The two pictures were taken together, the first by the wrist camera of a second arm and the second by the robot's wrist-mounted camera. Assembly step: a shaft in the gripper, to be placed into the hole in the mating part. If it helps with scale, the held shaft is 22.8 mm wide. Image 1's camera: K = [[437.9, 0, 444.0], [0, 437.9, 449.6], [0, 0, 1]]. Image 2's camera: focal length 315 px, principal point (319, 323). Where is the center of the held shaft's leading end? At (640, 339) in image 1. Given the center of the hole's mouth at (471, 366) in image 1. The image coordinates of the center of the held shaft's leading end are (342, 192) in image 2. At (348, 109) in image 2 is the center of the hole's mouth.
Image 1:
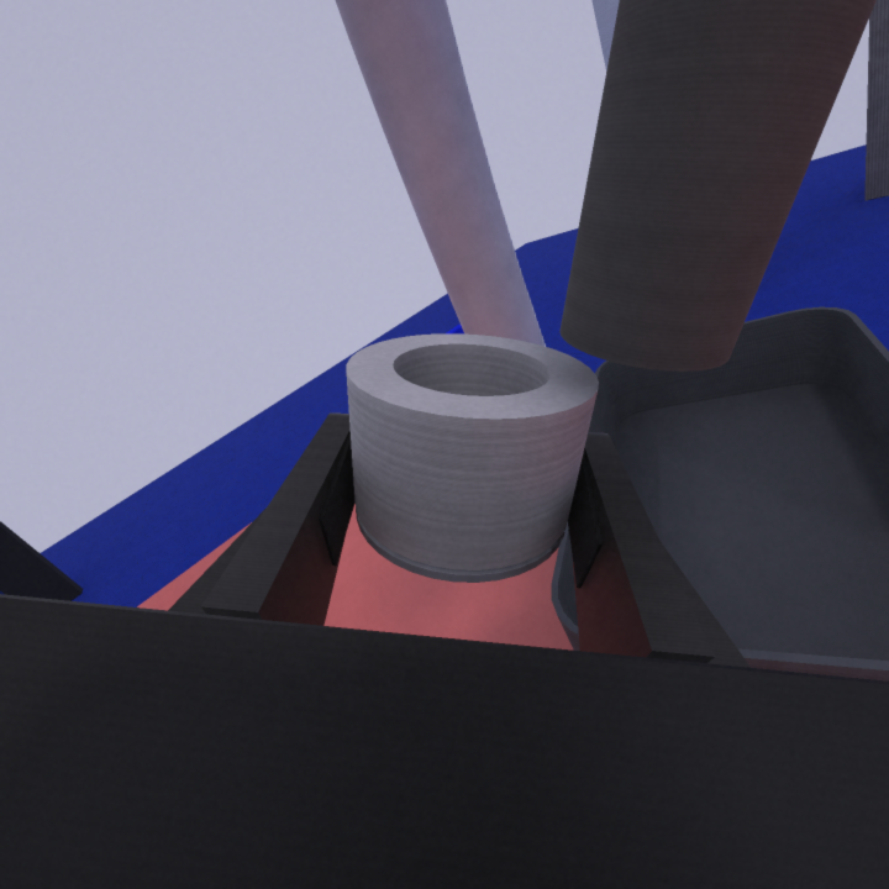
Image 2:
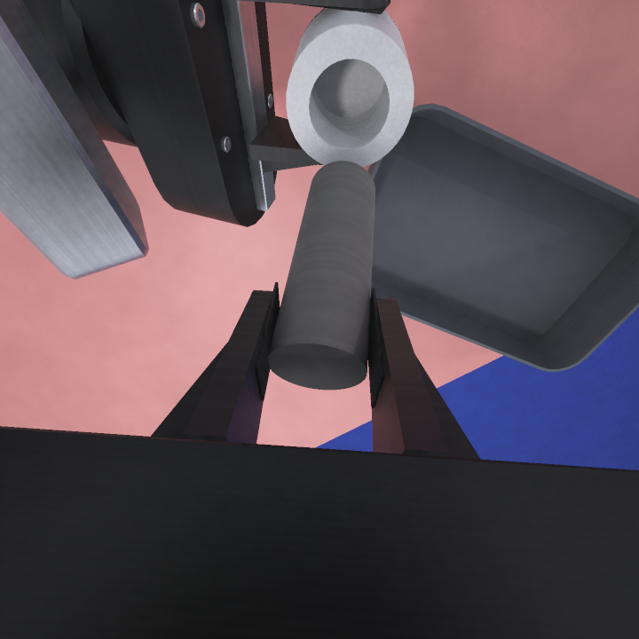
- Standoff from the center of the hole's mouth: 5.6 mm
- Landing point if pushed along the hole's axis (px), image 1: (630, 376)
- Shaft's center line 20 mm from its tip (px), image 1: (687, 176)
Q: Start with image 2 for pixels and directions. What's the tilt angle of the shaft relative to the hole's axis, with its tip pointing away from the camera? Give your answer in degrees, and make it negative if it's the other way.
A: 1
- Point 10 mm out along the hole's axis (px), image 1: (476, 297)
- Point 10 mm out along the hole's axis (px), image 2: (348, 125)
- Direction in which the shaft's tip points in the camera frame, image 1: [-0.03, 0.84, 0.55]
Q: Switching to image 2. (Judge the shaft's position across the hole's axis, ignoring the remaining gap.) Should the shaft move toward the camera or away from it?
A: toward
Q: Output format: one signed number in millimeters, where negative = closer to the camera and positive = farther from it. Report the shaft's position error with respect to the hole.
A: 23.9
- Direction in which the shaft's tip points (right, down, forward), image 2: [0.13, -0.82, 0.56]
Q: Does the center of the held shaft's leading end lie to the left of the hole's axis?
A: Yes
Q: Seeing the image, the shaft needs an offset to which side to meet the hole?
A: The right
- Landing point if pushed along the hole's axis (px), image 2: (342, 183)
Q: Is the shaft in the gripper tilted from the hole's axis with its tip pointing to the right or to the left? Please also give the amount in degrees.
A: 4° right
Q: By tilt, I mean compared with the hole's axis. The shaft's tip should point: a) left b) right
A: a
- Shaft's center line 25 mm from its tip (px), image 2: (335, 240)
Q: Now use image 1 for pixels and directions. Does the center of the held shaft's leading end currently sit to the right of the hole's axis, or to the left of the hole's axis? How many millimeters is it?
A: 23.5 mm right
